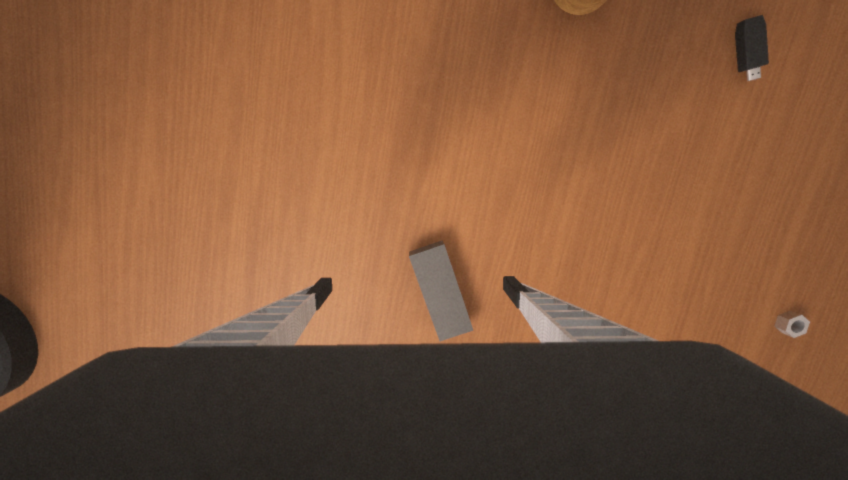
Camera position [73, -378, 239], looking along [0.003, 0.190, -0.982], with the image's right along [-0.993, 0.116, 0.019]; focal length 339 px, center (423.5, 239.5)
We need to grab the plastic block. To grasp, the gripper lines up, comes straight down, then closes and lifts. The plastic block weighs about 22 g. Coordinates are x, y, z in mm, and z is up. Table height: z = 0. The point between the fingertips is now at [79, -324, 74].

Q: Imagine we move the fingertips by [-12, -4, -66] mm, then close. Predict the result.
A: It slips out as the fingers close.

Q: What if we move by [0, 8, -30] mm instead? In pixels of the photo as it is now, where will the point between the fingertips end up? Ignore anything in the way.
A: [419, 279]

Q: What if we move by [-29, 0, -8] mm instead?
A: [473, 272]

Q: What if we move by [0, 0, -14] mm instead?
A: [418, 276]

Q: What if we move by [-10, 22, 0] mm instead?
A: [441, 321]

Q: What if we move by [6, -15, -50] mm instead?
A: [405, 237]

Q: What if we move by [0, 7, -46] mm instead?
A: [419, 272]

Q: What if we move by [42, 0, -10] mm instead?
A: [340, 286]

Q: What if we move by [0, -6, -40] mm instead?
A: [416, 253]
